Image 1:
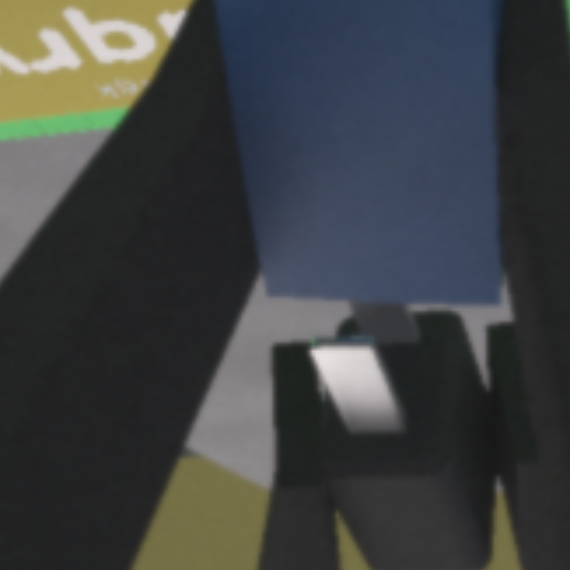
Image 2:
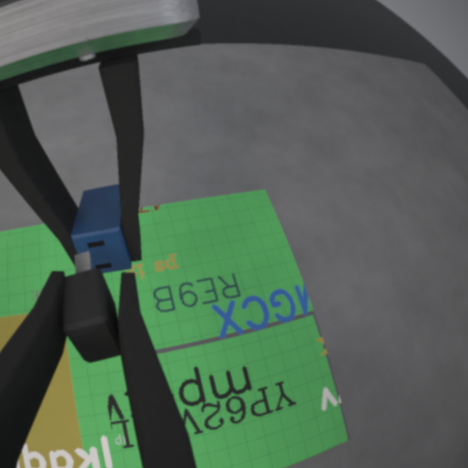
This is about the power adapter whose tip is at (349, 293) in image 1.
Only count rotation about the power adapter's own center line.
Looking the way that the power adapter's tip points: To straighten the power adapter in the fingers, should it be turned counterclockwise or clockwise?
Clockwise
